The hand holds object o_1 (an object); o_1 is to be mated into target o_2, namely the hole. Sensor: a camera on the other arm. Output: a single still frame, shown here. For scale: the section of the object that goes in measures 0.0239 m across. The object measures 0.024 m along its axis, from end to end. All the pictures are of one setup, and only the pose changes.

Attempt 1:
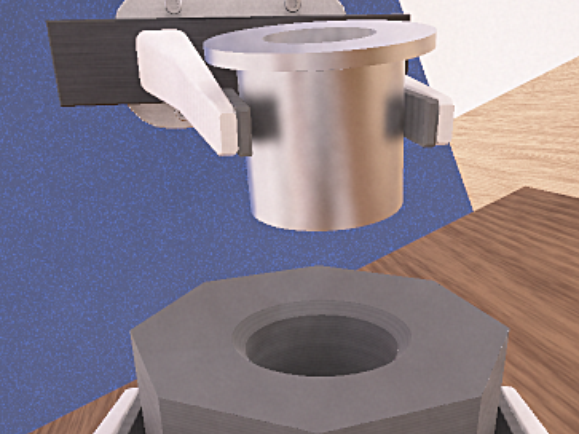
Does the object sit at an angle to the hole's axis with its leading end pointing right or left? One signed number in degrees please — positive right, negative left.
2
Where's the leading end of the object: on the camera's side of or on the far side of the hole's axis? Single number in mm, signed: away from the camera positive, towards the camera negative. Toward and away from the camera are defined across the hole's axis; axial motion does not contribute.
7.7
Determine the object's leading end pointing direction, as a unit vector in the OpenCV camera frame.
[0.05, 0.84, 0.55]
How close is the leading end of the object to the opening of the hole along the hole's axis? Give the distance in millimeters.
19.1 mm

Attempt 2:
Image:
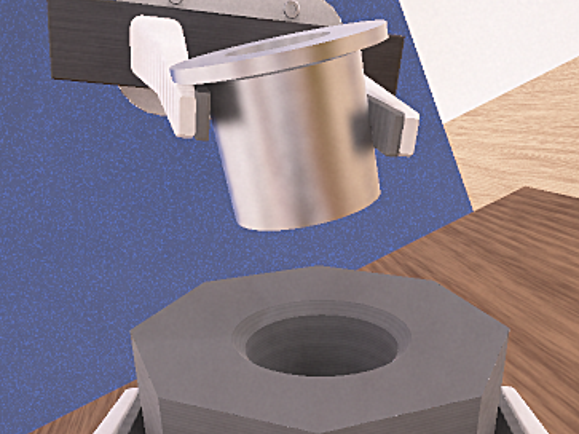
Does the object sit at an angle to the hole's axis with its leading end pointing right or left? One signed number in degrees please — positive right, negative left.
10
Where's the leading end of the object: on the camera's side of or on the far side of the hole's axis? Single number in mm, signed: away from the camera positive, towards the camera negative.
11.3
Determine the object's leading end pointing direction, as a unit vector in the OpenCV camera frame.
[0.19, 0.85, 0.49]
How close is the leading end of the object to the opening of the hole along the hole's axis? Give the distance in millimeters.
18.1 mm

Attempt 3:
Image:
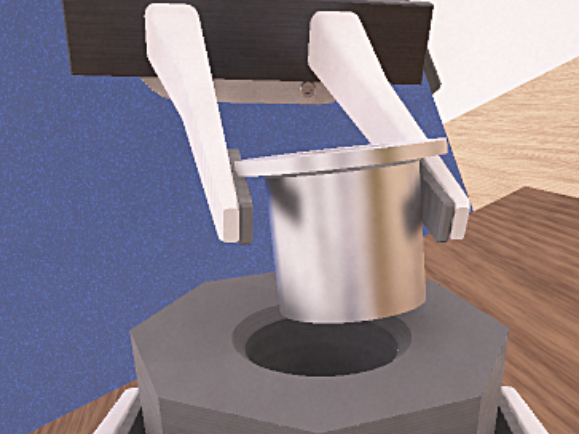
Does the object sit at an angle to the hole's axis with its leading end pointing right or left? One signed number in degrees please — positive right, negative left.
6
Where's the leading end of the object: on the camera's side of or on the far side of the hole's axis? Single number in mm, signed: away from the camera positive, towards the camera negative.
4.2
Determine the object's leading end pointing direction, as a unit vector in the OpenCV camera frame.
[0.11, 0.94, 0.33]
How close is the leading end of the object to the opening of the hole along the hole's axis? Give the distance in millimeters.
3.6 mm

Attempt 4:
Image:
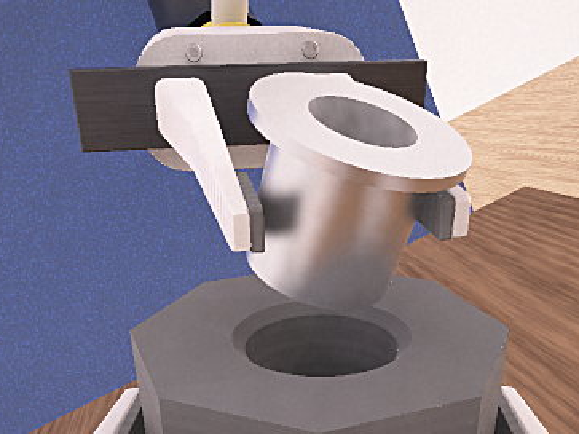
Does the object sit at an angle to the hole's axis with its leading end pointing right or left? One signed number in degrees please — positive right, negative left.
-15
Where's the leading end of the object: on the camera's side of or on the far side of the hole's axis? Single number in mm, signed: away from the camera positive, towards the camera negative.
5.4
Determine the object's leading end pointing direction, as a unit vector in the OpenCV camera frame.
[-0.25, 0.73, 0.64]
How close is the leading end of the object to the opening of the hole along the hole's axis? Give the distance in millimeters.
9.8 mm

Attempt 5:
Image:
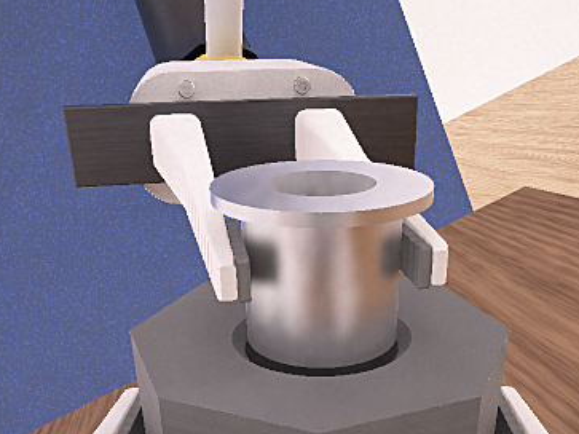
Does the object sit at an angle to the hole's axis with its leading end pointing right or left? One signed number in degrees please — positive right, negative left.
0
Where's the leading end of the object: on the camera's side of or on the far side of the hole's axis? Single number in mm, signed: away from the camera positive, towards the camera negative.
-0.1
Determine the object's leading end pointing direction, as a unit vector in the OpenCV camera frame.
[0.01, 0.88, 0.48]
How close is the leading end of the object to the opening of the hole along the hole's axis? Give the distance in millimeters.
0.1 mm

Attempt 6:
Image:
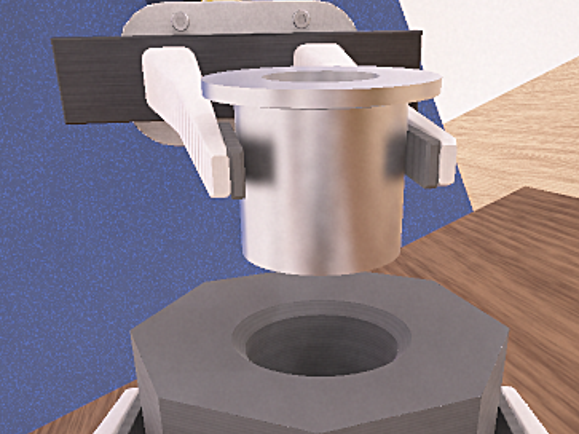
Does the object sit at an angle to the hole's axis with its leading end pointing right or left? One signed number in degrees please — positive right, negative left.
0
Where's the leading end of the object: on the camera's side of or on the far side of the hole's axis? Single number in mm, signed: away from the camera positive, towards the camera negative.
0.0
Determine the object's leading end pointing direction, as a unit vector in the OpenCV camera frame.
[0.01, 0.88, 0.48]
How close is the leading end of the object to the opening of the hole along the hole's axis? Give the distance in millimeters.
14.3 mm

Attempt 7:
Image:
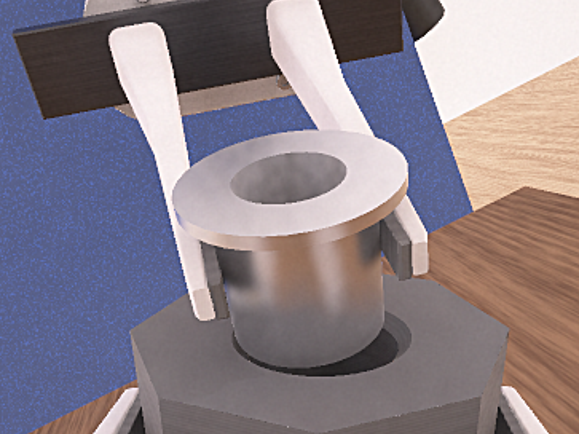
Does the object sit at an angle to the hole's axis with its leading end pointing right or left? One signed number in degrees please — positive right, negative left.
6
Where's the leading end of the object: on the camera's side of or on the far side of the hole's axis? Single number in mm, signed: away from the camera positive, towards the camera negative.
-0.8
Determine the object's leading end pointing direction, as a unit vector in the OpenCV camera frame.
[0.12, 0.75, 0.65]
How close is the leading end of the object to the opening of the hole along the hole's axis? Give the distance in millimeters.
2.9 mm

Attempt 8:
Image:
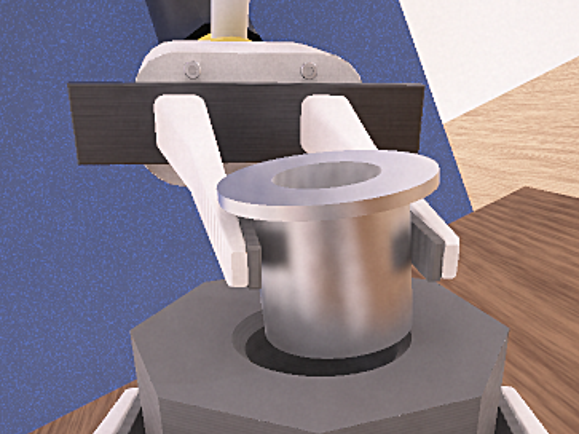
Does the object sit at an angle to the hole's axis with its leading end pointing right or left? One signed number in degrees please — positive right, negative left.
5
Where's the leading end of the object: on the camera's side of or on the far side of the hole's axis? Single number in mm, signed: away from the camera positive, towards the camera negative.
1.4
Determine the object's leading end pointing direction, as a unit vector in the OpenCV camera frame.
[0.09, 0.87, 0.49]
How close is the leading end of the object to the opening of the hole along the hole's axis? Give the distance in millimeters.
1.1 mm
